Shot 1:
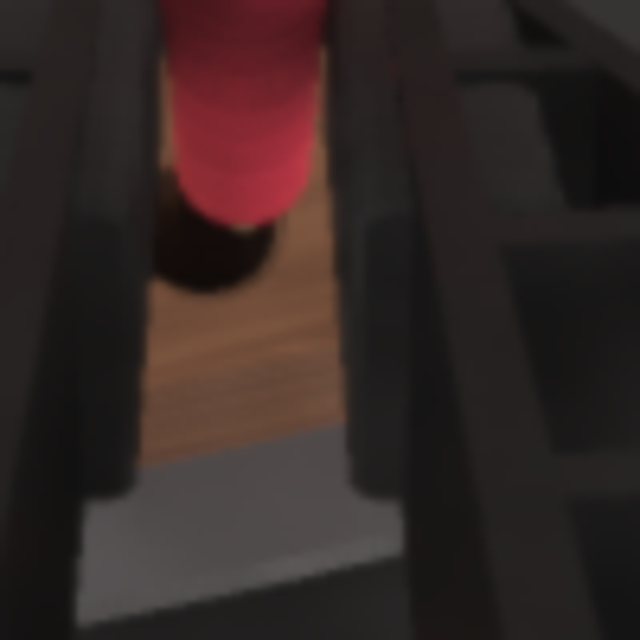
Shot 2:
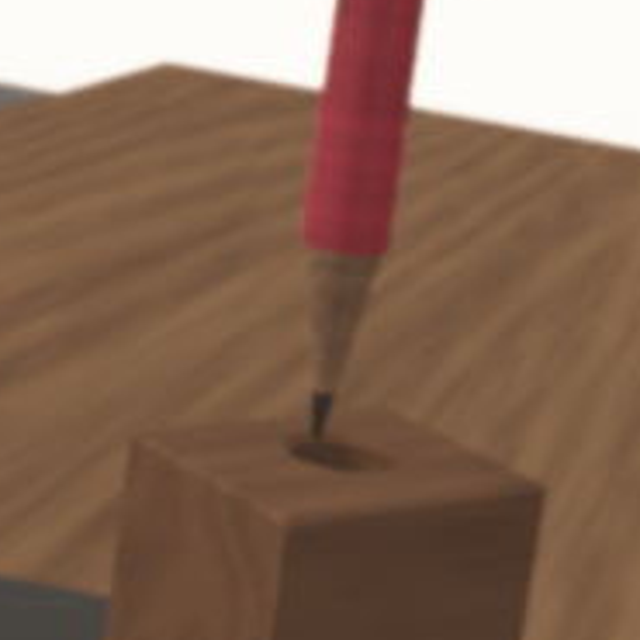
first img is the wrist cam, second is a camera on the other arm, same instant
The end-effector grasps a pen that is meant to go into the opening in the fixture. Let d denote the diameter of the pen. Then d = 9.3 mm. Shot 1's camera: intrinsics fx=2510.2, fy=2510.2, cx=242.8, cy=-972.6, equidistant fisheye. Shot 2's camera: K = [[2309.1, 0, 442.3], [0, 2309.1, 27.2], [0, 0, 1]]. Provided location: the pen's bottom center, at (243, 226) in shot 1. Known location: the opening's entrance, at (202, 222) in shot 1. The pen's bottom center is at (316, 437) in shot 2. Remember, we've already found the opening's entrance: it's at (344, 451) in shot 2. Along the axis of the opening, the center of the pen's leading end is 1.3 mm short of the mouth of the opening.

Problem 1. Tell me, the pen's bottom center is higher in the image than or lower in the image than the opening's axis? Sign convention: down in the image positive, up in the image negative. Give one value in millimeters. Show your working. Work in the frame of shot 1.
Bottom at (243, 226), opening at (202, 222)
Gap along the axis ≈ 1.3 mm
Pushed straight in, it lands at (243, 230)
Its miss has a component of 7.4 px down in the image
Scale that way ≈ 12.13 px/mm
Offset = 7.4 / 12.13 = 0.6 mm
=> 0.6
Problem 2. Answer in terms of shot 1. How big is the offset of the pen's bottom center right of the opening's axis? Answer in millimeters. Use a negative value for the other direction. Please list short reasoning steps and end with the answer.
Bottom at (243, 226), opening at (202, 222)
Gap along the axis ≈ 1.3 mm
Pushed straight in, it lands at (243, 230)
Its miss has a component of 40.4 px right
Scale that way ≈ 12.94 px/mm
Offset = 40.4 / 12.94 = 3.1 mm
=> 3.1
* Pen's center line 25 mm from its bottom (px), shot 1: (243, 146)
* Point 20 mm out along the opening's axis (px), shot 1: (198, 160)
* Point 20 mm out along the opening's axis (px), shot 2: (371, 264)
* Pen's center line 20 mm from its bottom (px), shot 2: (343, 250)
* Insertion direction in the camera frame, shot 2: [-0.15, 0.98, 0.12]
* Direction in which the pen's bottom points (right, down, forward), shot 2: [-0.15, 0.98, 0.12]
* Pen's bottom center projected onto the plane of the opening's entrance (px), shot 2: (314, 449)
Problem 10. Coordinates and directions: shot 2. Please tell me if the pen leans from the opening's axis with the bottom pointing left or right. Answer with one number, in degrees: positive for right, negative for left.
0
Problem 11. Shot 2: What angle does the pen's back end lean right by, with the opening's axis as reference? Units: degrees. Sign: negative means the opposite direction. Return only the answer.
0
